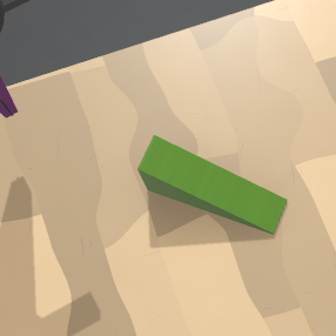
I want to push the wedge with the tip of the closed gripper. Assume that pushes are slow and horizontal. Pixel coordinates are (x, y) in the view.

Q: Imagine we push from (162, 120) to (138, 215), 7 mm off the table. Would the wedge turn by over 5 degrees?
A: Yes
